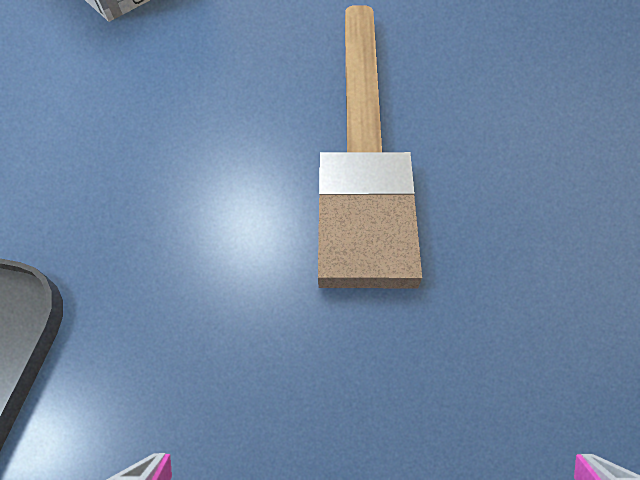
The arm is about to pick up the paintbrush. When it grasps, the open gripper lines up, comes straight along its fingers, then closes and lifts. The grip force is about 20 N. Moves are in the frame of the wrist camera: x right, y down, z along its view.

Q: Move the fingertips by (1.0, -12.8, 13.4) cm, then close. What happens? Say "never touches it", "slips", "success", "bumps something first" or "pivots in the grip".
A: success

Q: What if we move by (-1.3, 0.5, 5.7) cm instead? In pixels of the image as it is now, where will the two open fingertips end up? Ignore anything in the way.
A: (183, 409) and (461, 409)
